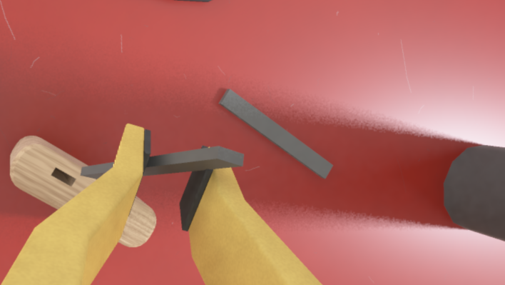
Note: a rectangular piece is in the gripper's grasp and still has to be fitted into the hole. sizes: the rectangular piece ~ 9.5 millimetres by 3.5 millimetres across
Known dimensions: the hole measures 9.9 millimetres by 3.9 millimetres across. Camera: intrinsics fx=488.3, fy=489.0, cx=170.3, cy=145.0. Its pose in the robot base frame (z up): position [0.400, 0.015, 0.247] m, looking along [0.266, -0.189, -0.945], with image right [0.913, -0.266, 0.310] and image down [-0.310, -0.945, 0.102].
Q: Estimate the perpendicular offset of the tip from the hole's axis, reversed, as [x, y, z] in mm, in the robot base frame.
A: [-10.4, 0.6, 0.0]

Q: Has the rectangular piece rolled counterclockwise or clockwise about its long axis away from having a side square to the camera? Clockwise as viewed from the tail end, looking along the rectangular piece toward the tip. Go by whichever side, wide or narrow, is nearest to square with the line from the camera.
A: Clockwise

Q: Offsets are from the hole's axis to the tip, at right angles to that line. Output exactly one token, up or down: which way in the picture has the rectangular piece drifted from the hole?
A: up

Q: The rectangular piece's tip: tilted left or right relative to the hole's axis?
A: Left

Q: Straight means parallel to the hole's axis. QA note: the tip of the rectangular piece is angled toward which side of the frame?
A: Left

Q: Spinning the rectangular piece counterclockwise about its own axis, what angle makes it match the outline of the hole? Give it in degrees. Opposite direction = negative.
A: -17

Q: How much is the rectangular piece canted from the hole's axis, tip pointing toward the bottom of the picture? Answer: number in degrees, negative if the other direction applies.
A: 11

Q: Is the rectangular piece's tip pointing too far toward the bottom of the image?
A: Yes

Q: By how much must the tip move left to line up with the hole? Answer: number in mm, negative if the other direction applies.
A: 10.2

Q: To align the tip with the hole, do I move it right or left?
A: Left
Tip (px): (91, 173)
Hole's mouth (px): (63, 177)
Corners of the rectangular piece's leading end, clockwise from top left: (81, 167), (102, 172), (101, 180), (80, 175)
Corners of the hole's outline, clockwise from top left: (55, 167), (76, 178), (71, 186), (50, 175)
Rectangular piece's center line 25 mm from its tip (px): (123, 169)
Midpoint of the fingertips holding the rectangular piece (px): (165, 167)
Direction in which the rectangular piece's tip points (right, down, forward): [-0.59, 0.10, 0.80]

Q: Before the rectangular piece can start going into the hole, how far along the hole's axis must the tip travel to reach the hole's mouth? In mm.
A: Hard to tell from nearly end-on: about 0 to 13 mm. A side view would help.
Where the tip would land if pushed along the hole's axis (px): (88, 170)
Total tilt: 22°
